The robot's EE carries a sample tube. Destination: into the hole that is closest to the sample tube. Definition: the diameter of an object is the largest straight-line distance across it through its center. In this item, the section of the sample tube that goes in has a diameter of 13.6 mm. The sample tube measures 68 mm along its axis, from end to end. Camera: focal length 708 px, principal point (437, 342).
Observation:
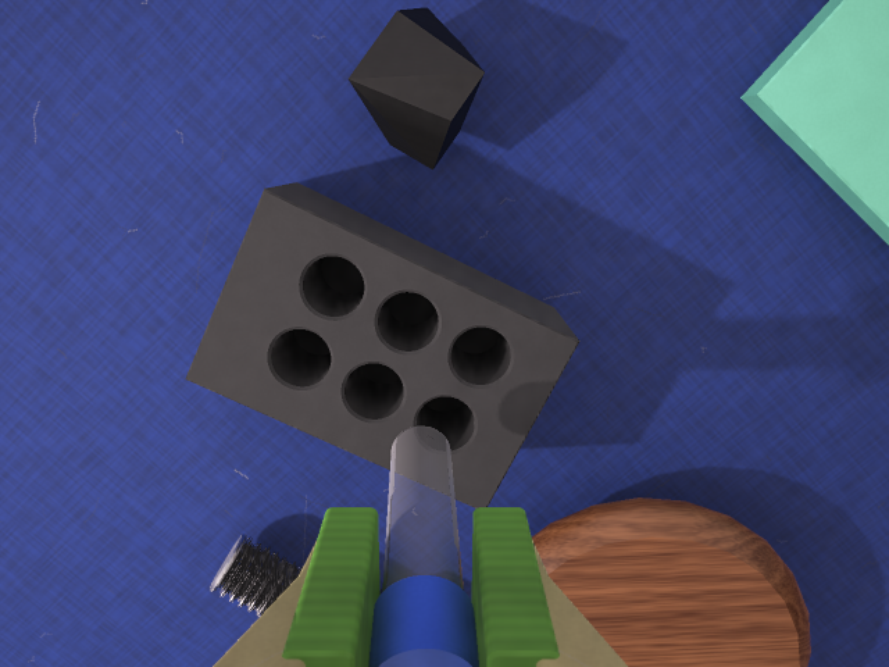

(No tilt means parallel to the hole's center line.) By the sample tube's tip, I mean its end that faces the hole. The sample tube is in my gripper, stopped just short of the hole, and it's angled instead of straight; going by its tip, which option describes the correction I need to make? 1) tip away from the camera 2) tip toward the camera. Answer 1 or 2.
1

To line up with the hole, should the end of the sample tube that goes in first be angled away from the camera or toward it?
away

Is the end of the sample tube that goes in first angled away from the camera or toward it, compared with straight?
toward

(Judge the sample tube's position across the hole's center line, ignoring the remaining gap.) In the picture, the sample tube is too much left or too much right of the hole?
Too much left

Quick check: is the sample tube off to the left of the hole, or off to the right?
It's off to the left.

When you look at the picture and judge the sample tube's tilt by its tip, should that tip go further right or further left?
The tip should go further right.

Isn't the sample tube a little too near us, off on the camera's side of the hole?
Yes
